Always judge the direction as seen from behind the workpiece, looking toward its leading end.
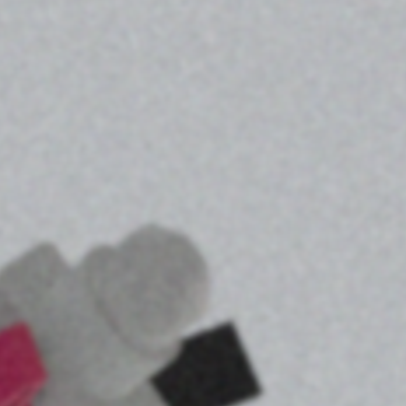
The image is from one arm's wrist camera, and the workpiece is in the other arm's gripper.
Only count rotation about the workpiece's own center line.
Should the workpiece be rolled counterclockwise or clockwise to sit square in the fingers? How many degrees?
13 degrees counterclockwise
